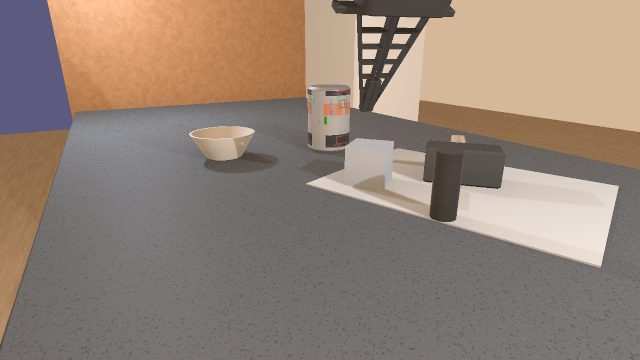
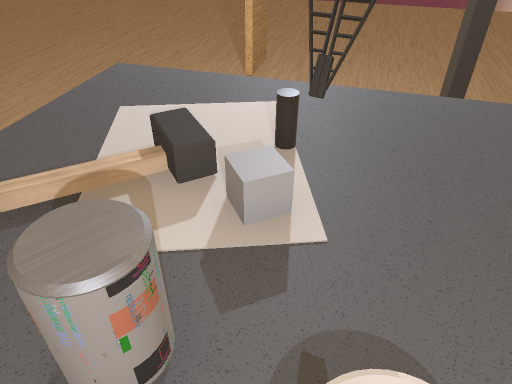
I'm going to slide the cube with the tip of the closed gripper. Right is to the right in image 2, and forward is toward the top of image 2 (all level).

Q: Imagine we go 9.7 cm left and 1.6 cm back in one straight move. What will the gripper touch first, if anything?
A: Nothing
